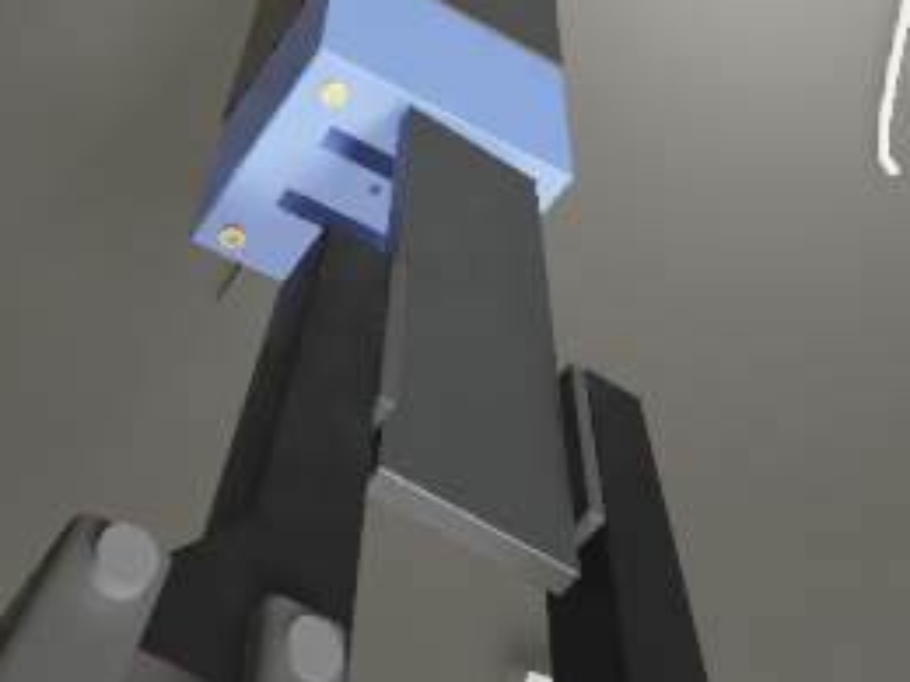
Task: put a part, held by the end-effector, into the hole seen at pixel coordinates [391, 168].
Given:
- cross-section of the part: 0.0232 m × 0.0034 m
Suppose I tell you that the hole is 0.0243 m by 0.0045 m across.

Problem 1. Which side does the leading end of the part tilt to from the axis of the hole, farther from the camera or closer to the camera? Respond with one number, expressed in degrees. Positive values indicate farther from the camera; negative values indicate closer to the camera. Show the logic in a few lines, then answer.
Leading end at (468, 150)
50 mm back along its center line: (469, 378)
If it were straight, that would be at (467, 427)
The difference has a component of 45.0 px closer to the camera
At about 6.2 px/mm, that's 45.0 / 6.2 = 7.3 mm
Its rear end leans asin(7.3 / 50) = 8° that way, so its leading end points farther from the camera
So: 8

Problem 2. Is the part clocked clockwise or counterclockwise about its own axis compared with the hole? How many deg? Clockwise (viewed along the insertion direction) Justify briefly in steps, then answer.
Across its leading end, its midline runs from (404, 112) to (530, 187)
Matched to the hole, that would run from (403, 114) to (531, 185)
So it's rolled about 2° clockwise
So: 2° clockwise

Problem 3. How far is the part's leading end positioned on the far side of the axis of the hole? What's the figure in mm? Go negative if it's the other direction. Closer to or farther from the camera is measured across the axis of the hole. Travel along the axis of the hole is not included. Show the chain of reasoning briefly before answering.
Leading end at (468, 150), hole at (391, 168)
Gap along the axis ≈ 3.5 mm
Pushed straight in, it lands at (468, 135)
Its miss has a component of 36.3 px closer to the camera
Scale that way ≈ 5.08 px/mm
Offset = 36.3 / 5.08 = 7.1 mm
So: -7.1

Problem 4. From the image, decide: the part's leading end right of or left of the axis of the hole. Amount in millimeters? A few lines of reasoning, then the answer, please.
Leading end at (468, 150), hole at (391, 168)
Gap along the axis ≈ 3.5 mm
Pushed straight in, it lands at (468, 135)
Its miss has a component of 74.7 px right
Scale that way ≈ 6.36 px/mm
Offset = 74.7 / 6.36 = 11.7 mm
So: 11.7 mm right

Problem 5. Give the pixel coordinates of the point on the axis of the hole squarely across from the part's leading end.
(390, 183)

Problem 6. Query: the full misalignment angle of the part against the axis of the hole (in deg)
8
